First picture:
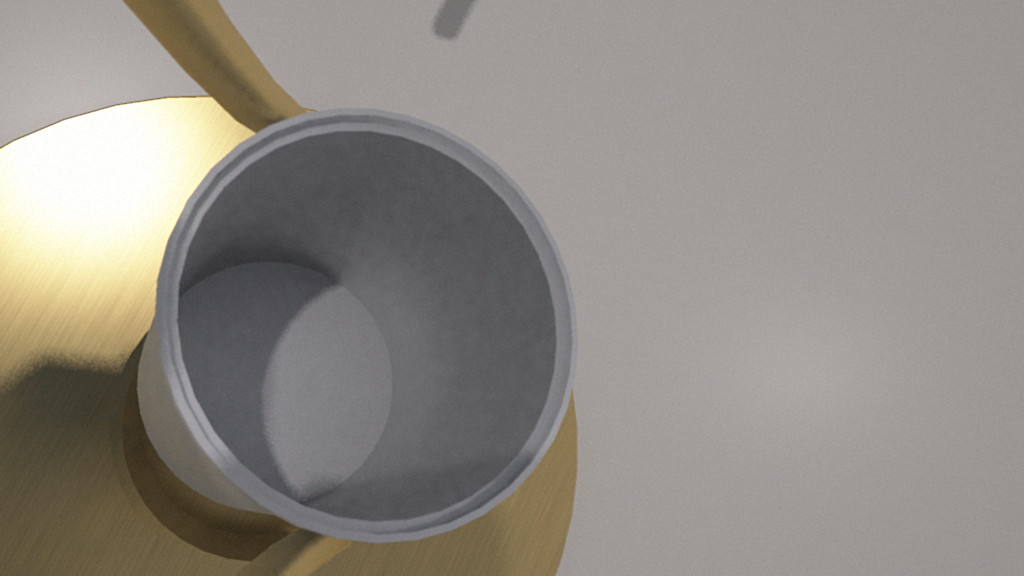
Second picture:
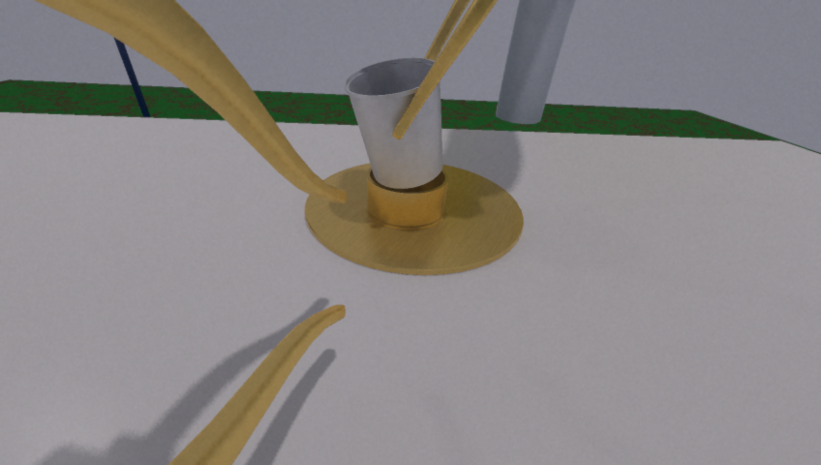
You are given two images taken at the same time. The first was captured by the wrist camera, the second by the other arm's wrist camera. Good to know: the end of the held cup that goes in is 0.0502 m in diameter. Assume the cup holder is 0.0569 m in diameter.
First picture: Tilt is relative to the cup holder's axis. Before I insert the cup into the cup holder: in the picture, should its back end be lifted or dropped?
Dropped

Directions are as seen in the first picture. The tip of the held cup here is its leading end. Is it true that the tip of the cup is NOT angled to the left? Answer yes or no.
no

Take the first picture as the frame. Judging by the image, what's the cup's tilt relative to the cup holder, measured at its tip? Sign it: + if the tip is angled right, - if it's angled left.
-11°

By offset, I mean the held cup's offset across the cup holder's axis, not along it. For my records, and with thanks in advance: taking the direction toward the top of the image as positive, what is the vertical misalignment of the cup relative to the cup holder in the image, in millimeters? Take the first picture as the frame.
+9 mm

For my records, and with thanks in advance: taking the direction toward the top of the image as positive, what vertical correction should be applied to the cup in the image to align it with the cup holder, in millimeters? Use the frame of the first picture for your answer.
-9 mm
